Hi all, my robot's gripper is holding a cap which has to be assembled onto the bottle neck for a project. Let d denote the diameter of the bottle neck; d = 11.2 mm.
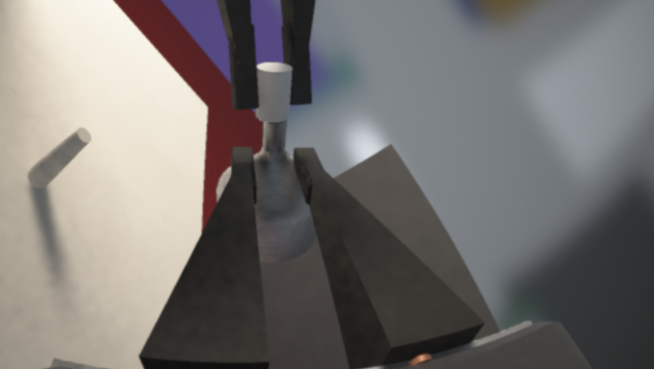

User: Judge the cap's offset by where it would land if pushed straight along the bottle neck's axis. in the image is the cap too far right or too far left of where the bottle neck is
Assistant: too far left
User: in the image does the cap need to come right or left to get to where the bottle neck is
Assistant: right
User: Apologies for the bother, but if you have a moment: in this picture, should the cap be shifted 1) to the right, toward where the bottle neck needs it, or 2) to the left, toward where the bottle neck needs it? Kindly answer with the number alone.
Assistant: 1
